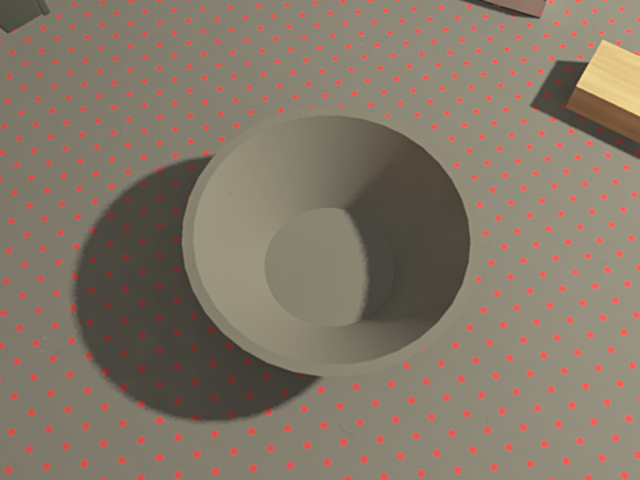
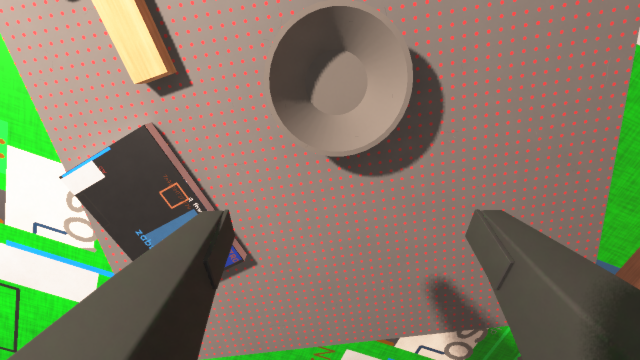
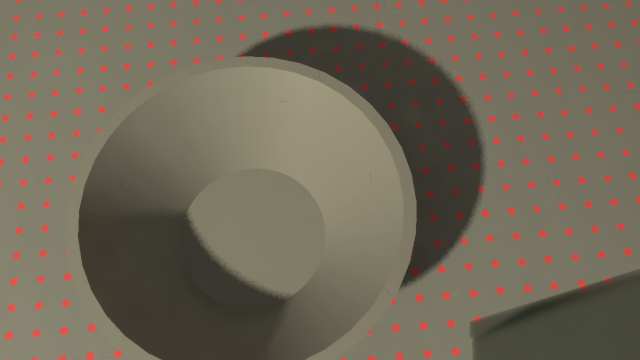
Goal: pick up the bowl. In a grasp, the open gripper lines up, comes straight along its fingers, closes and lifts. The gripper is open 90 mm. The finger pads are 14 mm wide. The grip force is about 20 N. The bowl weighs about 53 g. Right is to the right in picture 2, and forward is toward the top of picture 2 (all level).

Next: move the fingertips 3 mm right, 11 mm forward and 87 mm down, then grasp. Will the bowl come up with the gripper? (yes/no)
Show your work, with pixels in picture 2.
Open fingertips: (273, 144) and (412, 144)
Their height above the table: 41 mm
Way in: clear.
Between the pads: nothing. They close 8 mm short of it.
Answer: no
